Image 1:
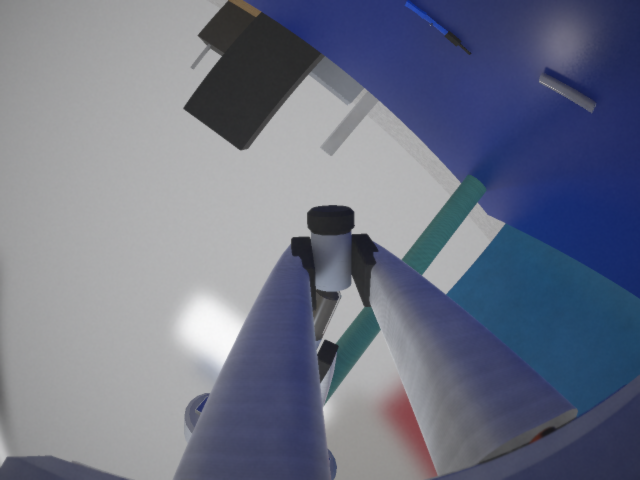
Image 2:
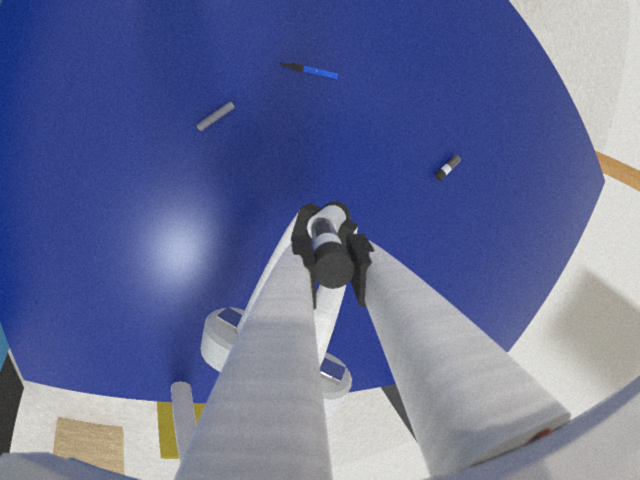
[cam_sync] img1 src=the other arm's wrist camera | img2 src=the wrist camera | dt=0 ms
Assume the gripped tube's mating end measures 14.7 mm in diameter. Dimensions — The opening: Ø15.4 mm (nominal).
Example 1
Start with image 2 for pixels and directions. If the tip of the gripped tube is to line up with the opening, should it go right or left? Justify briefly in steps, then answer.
Tip at (322,229), opening at (321,228)
Gap along the axis ≈ 5.0 mm
Pushed straight in, it lands at (324,227)
Its miss has a component of 3.2 px right
Scale that way ≈ 1.5 px/mm
Offset = 3.2 / 1.5 = 2.1 mm
So: Left

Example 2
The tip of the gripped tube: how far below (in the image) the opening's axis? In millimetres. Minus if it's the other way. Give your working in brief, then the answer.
Tip at (322,229), opening at (321,228)
Gap along the axis ≈ 5.0 mm
Pushed straight in, it lands at (324,227)
Its miss has a component of 2.2 px toward the top of the picture
Scale that way ≈ 1.49 px/mm
Offset = 2.2 / 1.49 = 1.5 mm
So: -1.5

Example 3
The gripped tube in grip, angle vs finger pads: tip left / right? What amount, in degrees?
0°

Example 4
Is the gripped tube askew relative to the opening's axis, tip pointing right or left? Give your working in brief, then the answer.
Tip at (322,229)
50 mm back along its center line: (331,261)
If it were straight, that would be at (291,258)
The difference has a component of 37.8 px right
At about 2.03 px/mm, that's 37.8 / 2.03 = 18.6 mm
Its tail end leans asin(18.6 / 50) = 22° that way, so its tip points left
So: Left
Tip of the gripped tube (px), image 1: (328,290)
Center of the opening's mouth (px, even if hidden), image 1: (332,283)
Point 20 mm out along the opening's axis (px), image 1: (332,317)
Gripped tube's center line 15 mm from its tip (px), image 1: (319,312)
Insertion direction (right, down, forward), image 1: [-0.03, -0.96, -0.27]
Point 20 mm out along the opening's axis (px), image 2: (311,238)
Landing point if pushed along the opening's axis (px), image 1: (328,281)

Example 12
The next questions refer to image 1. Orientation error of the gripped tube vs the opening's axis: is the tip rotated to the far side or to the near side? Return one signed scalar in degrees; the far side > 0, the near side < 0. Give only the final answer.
-5

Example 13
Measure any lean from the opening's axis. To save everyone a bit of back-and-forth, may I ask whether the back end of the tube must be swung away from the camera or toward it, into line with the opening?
Toward

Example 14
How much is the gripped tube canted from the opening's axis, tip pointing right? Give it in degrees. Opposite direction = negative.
21

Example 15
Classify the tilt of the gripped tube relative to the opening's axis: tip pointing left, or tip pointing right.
Right
